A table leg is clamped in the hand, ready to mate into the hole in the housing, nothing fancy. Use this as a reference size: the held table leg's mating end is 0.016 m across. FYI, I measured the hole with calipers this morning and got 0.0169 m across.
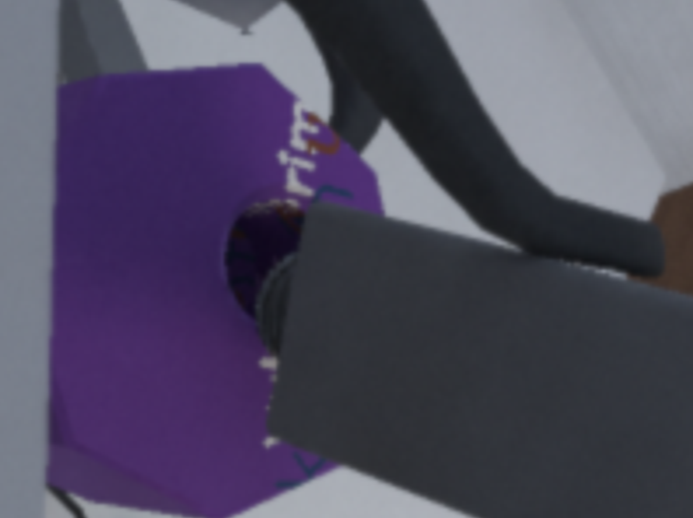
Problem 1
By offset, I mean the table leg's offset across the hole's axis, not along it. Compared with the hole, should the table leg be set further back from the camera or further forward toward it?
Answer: Further back

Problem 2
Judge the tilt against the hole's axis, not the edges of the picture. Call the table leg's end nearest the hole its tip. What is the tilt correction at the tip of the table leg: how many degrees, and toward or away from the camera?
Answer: 11° toward the camera

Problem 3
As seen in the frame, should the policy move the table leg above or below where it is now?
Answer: Above

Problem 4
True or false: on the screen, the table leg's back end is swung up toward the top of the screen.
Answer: False

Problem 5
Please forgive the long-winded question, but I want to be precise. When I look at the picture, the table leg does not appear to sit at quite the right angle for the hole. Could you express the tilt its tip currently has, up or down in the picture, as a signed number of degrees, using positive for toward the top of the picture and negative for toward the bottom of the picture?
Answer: +10°
